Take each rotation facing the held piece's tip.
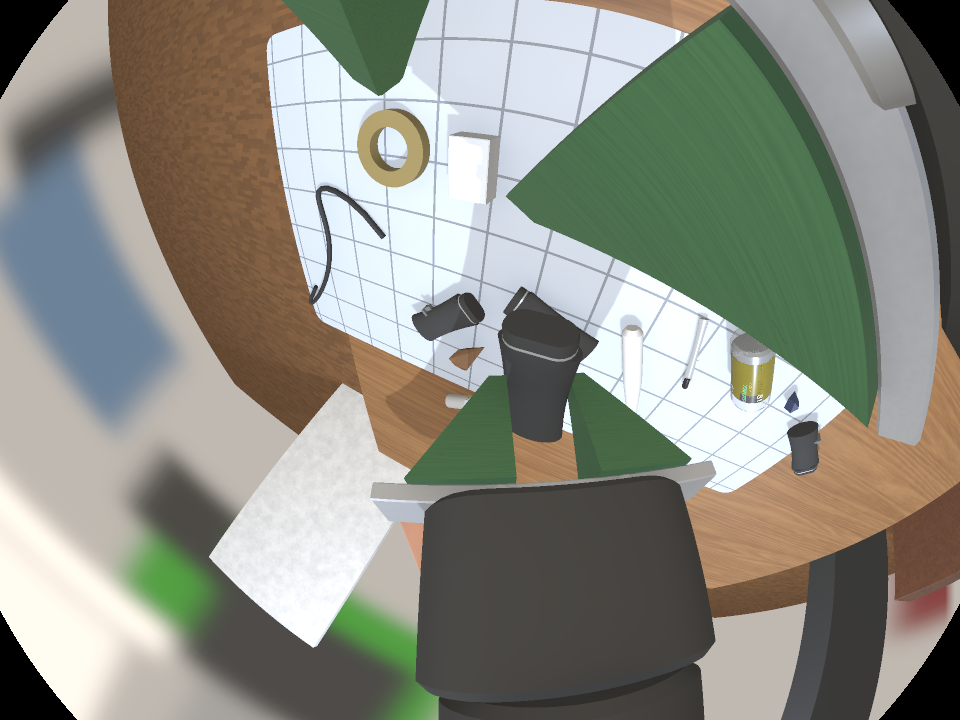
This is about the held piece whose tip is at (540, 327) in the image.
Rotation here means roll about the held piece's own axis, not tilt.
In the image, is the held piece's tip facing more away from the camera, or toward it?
toward
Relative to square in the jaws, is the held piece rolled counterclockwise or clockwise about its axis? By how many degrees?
25 degrees clockwise
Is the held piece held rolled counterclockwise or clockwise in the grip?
clockwise
